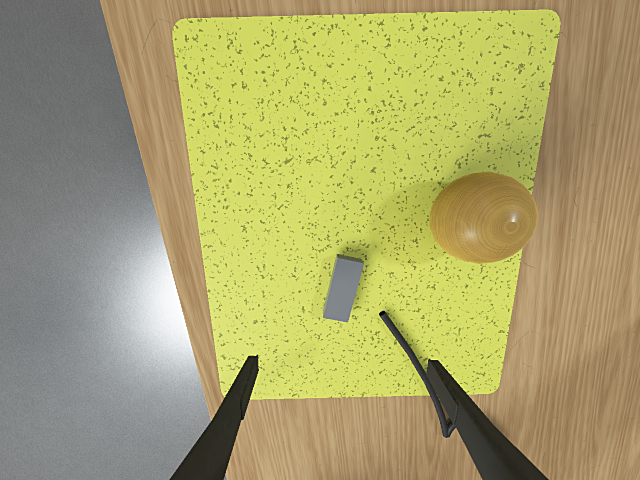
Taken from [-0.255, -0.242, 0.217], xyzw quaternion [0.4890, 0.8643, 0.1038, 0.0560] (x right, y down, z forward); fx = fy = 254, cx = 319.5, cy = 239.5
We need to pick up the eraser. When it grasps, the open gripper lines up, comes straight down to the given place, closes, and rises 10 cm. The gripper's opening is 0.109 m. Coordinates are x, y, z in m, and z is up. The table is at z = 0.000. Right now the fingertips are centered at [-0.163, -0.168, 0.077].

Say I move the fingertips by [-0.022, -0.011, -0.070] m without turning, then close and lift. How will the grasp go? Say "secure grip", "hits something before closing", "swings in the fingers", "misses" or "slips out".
secure grip
